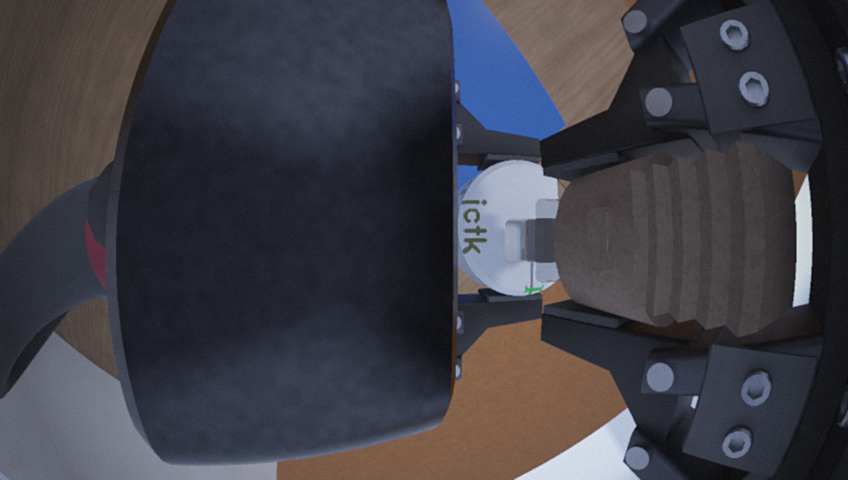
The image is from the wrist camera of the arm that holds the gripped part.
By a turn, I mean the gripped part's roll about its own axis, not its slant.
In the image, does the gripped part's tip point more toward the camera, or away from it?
away

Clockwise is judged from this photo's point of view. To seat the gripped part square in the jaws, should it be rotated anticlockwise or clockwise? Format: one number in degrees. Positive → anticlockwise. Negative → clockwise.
0

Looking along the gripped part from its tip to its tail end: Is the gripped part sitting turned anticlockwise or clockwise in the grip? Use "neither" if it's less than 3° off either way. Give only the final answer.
neither
